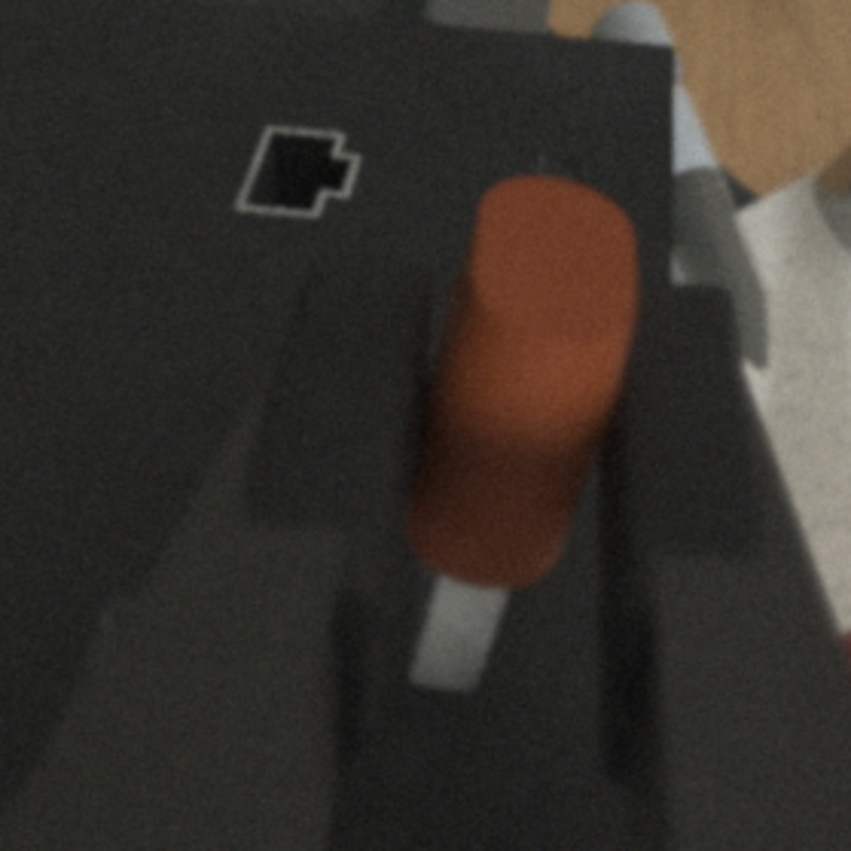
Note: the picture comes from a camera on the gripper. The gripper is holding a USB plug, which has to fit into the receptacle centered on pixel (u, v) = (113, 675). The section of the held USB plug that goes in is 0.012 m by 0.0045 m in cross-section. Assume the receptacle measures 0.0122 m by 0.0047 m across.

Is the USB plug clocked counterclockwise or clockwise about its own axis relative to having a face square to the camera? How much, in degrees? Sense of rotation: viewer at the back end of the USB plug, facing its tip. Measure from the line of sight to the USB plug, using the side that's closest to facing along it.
9 degrees counterclockwise

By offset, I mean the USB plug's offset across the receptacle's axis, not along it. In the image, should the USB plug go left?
Yes

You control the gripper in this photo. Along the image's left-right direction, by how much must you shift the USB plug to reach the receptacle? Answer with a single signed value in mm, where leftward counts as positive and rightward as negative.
+22.5 mm

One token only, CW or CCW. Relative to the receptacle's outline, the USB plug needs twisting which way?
CW

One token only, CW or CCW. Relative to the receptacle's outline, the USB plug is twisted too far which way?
CCW

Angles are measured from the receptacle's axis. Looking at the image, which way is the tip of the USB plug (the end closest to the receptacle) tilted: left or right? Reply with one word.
left

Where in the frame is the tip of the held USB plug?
x=449, y=610

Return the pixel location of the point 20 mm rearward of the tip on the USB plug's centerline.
x=512, y=403

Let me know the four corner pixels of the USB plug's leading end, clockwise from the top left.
x=425, y=534, x=488, y=545, x=476, y=695, x=406, y=684

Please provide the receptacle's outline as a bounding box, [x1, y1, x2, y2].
[48, 595, 173, 763]

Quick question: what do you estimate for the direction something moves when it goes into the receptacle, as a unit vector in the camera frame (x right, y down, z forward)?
[-0.07, 0.77, 0.63]

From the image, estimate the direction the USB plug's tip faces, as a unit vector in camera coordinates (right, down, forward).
[-0.23, 0.79, 0.56]

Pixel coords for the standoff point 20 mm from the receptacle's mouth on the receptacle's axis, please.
x=66, y=492

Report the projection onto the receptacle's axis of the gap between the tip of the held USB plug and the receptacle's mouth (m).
0.0068

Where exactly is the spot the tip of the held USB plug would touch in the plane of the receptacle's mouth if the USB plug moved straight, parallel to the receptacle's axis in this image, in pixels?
x=448, y=666
